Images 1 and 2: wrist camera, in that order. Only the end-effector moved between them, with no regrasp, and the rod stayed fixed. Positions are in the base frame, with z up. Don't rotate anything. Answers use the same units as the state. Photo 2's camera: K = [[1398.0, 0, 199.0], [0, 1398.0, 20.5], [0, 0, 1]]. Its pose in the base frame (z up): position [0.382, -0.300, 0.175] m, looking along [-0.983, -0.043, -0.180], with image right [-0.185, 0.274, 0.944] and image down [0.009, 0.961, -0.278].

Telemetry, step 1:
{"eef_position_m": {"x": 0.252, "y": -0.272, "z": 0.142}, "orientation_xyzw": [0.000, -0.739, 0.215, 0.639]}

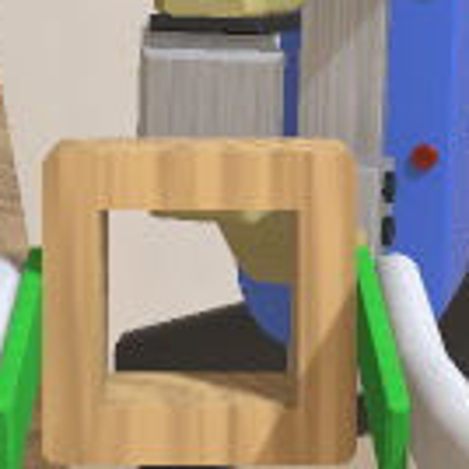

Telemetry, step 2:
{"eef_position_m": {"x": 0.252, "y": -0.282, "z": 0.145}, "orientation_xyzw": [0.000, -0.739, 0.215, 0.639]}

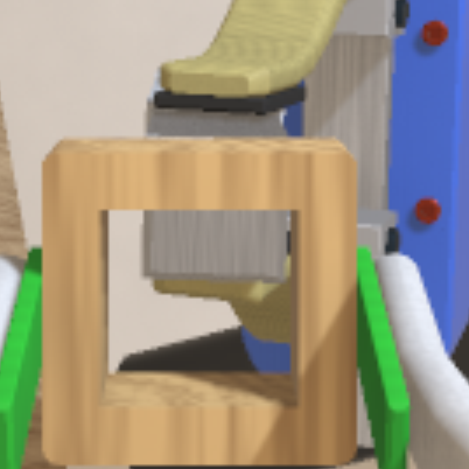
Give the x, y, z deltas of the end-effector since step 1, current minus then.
{"x": 0.000, "y": -0.010, "z": 0.003}
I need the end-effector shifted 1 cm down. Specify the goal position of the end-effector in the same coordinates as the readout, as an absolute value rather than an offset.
{"x": 0.252, "y": -0.282, "z": 0.135}
